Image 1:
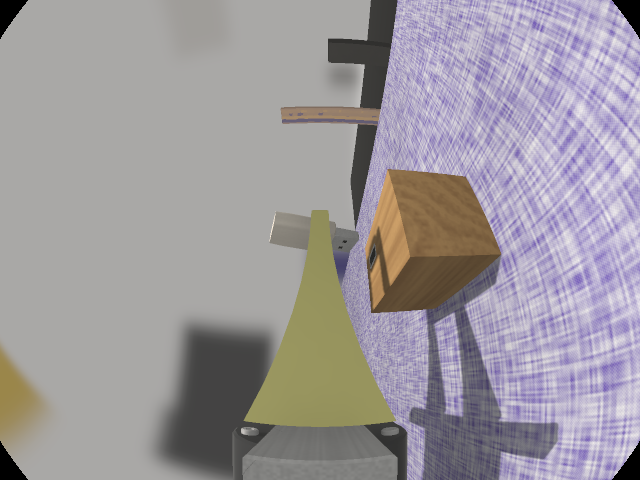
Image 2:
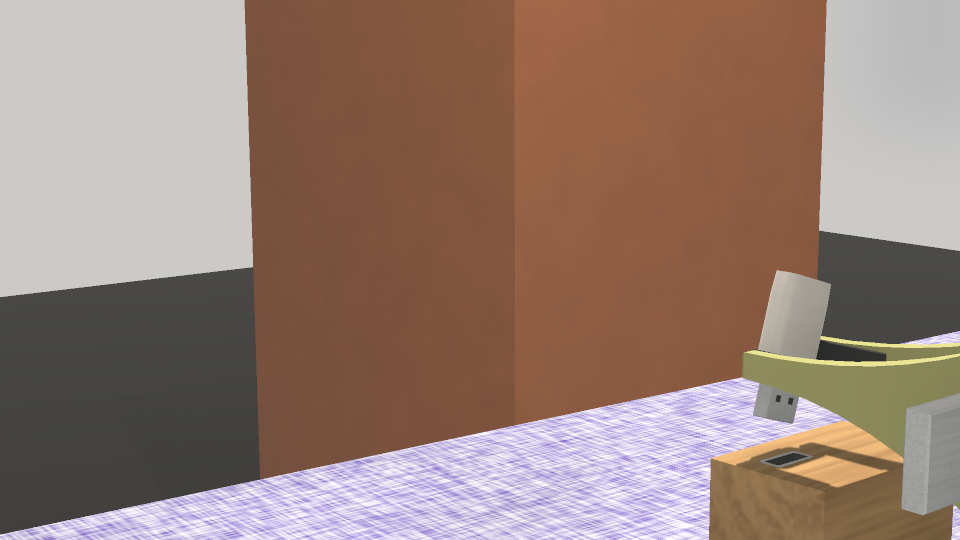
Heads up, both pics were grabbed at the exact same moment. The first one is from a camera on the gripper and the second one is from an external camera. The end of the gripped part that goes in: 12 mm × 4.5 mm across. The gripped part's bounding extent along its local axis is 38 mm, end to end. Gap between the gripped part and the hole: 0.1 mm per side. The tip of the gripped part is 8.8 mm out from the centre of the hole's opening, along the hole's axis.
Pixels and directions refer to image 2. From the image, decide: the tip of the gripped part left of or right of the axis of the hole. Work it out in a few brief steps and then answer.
Tip at (773, 419), hole at (786, 459)
Gap along the axis ≈ 8.8 mm
Pushed straight in, it lands at (772, 452)
Its miss has a component of 14.6 px left
Scale that way ≈ 3.94 px/mm
Offset = 14.6 / 3.94 = 3.7 mm
Answer: Left
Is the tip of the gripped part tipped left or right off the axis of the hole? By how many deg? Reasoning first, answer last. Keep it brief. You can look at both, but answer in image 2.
Tip at (773, 419)
30 mm back along its center line: (797, 307)
If it were straight, that would be at (776, 306)
The difference has a component of 21.3 px right
At about 3.94 px/mm, that's 21.3 / 3.94 = 5.4 mm
Its rear end leans asin(5.4 / 30) = 10° that way, so its tip points left
Answer: Left, 10 degrees
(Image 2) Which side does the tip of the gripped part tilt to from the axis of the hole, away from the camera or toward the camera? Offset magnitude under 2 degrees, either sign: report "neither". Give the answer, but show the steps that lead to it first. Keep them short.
If it were straight, the gripped part would be seen about 75° from end-on
It's seen about 88° from end-on
Its rear end leans 88 - 75 = 13° away from the camera, so its tip points toward the camera
Answer: Toward
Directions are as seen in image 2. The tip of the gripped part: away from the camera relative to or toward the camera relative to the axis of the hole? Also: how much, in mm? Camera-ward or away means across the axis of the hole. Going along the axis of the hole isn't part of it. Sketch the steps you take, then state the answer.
Image 2: tip at (773, 419), hole at (786, 459)
Image 1: tip at (353, 242), hole at (372, 256)
Let g be the gap along the axis, d the offset away from image 2's camera, and s the offset to the right in image 2
s ≈ -3.7 mm
In image 2 it looks 10.0 mm out along the axis: 0.96 g + 0.29 d = 10.0
In image 1 it looks -6.7 mm across the axis (down is positive): -0.93 d + 0.38 s = -6.7
Solving: g = 8.7 mm, d = 5.7 mm
Answer: Away, 5.7 mm
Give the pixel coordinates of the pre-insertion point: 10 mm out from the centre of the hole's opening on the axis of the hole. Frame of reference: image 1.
(351, 256)
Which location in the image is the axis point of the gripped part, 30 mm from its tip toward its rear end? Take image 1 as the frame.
(290, 231)
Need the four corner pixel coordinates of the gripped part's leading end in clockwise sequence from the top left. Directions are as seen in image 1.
(358, 231), (359, 239), (348, 252), (348, 244)
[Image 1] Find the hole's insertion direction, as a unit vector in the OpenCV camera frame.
[1.00, 0.00, 0.00]
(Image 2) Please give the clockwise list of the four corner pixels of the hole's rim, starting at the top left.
(763, 461), (794, 452), (808, 456), (778, 465)
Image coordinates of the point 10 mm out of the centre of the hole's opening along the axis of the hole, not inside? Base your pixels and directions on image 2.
(787, 421)
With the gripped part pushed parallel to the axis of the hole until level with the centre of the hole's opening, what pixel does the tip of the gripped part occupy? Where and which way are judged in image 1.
(371, 242)
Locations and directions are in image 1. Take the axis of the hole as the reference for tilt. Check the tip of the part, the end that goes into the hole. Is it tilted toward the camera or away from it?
Away from it
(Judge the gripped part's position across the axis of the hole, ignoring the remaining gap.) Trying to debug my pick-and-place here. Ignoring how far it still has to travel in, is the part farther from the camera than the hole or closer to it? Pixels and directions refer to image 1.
Farther
